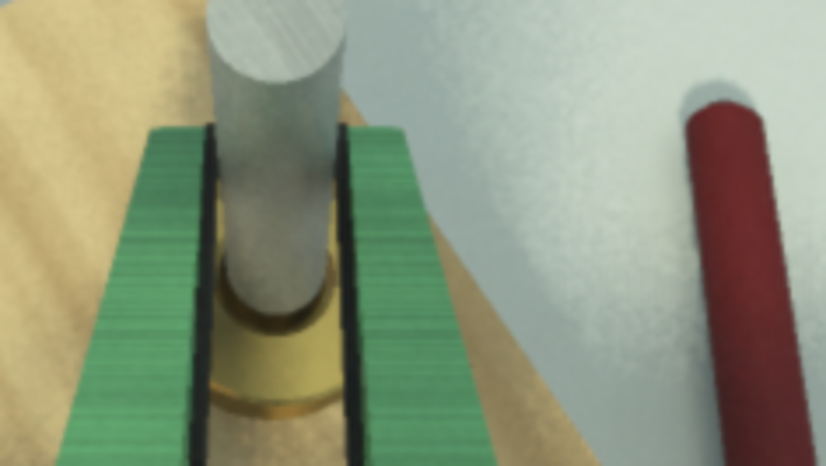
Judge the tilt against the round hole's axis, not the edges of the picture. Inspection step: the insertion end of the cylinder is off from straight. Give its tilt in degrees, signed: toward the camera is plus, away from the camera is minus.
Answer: -10°

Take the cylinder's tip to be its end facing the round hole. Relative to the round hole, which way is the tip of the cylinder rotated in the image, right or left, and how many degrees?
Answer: Right, 5 degrees
